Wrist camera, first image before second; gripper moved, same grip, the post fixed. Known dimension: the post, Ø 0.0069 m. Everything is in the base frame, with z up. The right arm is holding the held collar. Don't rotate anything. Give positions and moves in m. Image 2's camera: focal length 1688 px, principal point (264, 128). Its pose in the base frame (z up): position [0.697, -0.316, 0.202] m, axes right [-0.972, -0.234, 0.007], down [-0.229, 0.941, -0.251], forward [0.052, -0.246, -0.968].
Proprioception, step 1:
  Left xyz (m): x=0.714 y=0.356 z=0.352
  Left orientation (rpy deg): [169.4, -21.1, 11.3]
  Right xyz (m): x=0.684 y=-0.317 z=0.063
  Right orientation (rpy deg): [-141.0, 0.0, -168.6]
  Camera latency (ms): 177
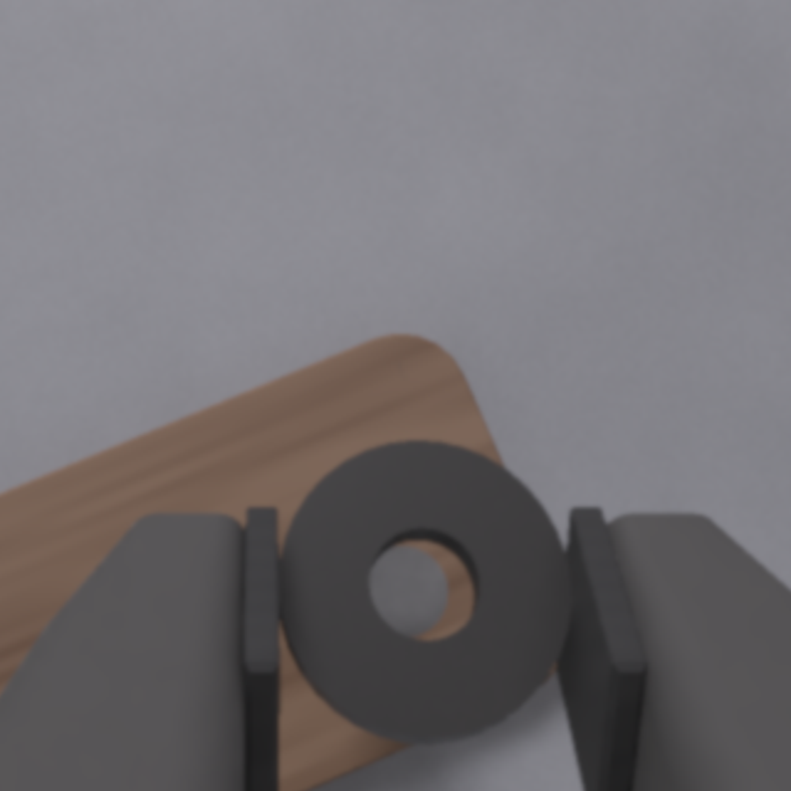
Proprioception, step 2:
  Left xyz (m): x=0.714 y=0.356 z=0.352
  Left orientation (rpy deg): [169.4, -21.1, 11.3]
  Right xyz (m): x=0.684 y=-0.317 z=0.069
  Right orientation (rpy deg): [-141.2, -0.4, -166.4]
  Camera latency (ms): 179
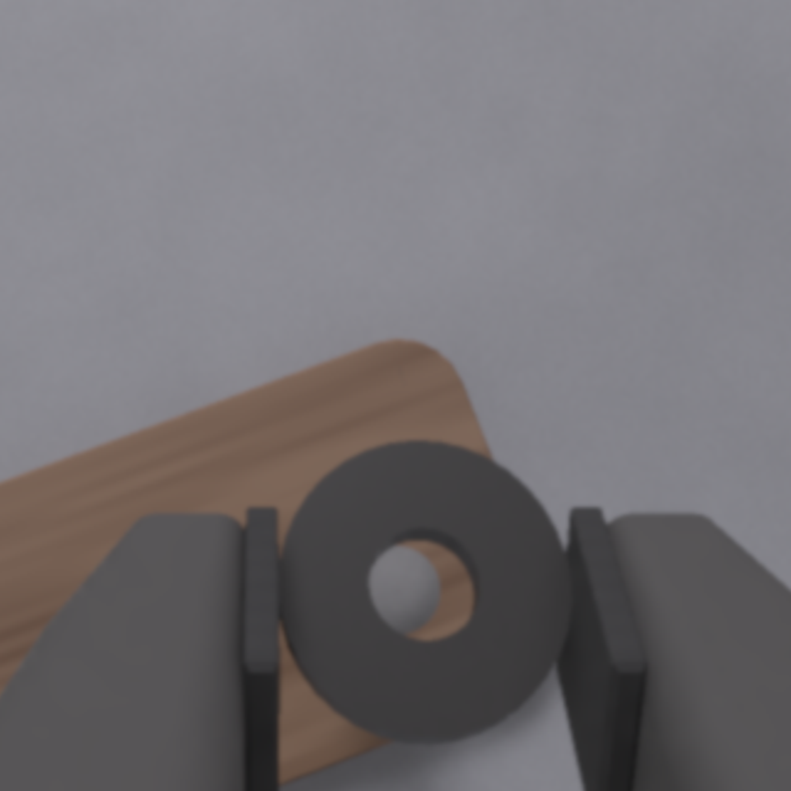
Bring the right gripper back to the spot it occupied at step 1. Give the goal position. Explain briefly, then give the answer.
Now at x=0.684 y=-0.317 z=0.069
Move by x=0.000 y=0.000 z=-0.006
x: 0.684 + 0.000 = 0.684
y: -0.317 + 0.000 = -0.317
z: 0.069 - 0.006 = 0.063
So: x=0.684 y=-0.317 z=0.063
